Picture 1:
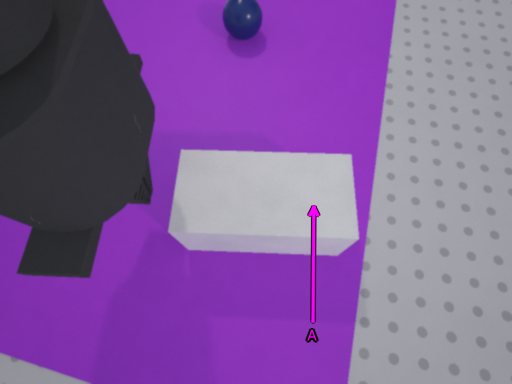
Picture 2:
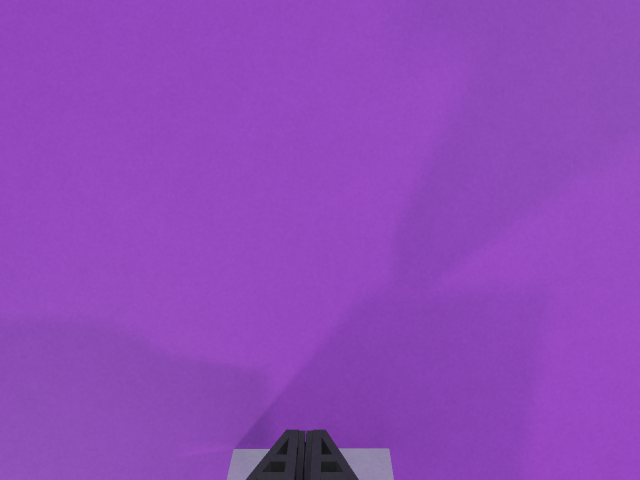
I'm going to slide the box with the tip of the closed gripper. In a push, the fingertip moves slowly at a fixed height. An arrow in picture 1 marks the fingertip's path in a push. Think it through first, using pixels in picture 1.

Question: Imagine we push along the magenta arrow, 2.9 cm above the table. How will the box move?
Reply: Center of mass: (263, 205)
Path: (313, 321) to (313, 207)
Looking along the push, its line passes 2.7 cm right of the center of mass.
Pushing on the right turns it counterclockwise.
Answer: It slides, and turns counterclockwise by about 25° (seen from above).
